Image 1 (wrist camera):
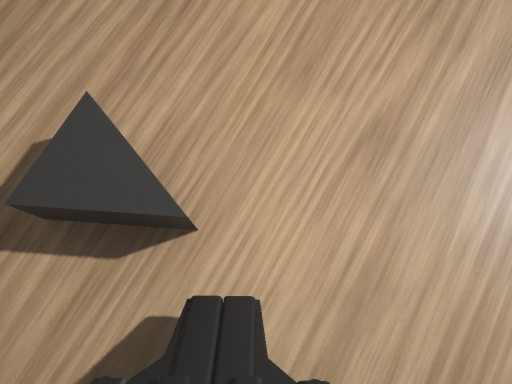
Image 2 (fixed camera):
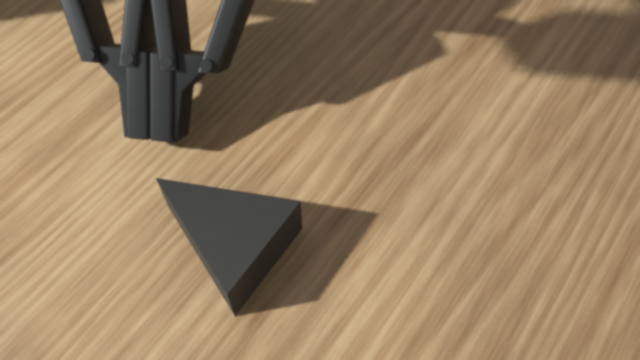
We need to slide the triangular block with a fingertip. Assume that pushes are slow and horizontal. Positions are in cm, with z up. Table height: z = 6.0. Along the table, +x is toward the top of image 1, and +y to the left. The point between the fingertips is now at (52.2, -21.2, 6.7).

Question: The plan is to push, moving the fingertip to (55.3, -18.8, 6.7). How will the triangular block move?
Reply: It slides, and turns counterclockwise by about 15° (seen from above).

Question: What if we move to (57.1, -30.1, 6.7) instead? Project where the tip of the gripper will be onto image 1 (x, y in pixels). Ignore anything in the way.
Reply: (492, 162)

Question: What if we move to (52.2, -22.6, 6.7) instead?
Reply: (270, 319)
